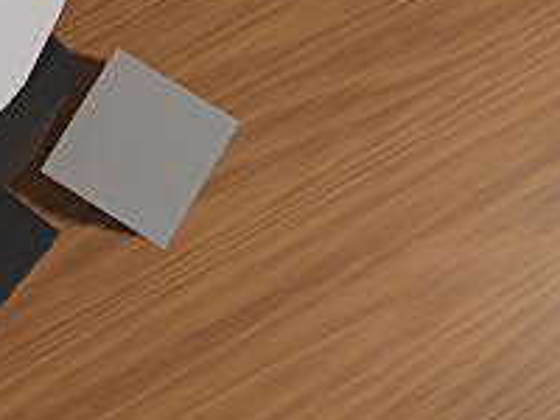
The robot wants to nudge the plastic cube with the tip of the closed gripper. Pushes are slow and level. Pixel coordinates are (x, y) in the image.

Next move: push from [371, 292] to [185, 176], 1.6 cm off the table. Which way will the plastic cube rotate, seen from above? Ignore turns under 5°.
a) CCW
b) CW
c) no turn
c
